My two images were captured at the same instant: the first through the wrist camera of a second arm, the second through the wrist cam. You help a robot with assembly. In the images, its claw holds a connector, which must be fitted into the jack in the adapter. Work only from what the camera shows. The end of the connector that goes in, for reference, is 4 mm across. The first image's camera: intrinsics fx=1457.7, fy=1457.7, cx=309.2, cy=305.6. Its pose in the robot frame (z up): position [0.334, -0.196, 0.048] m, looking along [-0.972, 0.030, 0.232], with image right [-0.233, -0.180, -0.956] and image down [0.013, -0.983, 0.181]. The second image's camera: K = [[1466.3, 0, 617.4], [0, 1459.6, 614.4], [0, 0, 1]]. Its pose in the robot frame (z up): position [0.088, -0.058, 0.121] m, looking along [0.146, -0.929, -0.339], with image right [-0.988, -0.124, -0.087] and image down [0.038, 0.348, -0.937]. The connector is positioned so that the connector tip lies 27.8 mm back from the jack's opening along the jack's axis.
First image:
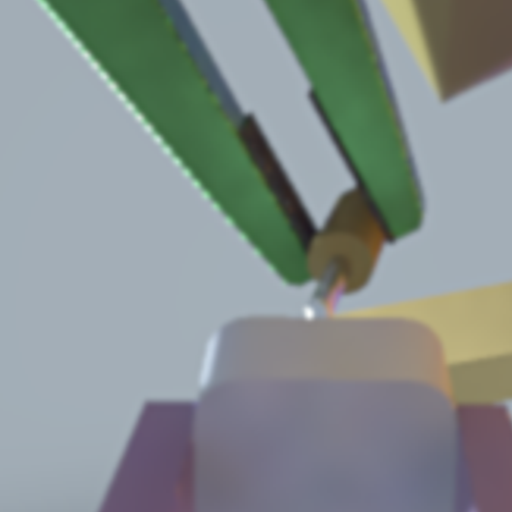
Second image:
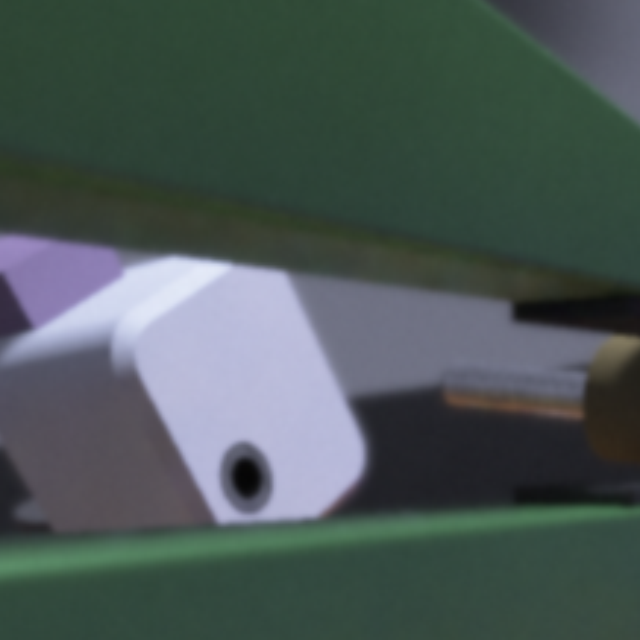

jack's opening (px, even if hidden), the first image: (364,368)
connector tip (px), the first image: (319,312)
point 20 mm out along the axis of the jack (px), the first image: (361,315)
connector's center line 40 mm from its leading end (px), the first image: (363,214)
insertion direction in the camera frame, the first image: [-0.01, 0.34, -0.94]
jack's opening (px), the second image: (246,478)
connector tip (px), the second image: (449,381)
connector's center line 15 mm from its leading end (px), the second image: (586,395)
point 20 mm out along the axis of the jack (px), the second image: (396,458)
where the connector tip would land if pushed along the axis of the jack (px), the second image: (233,416)
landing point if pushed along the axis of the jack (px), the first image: (317,384)
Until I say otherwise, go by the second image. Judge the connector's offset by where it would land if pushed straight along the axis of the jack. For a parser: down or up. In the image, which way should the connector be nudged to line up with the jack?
down
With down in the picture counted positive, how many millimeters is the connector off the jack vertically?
-6 mm
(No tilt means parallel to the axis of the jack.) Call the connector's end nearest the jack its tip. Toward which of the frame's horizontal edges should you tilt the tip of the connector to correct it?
Toward the bottom edge
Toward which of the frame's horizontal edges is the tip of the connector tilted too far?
Toward the top edge
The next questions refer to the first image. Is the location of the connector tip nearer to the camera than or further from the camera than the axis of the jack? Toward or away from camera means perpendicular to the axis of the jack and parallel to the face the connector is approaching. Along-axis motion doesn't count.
further
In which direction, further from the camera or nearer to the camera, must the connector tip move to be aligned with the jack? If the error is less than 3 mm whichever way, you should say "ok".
ok
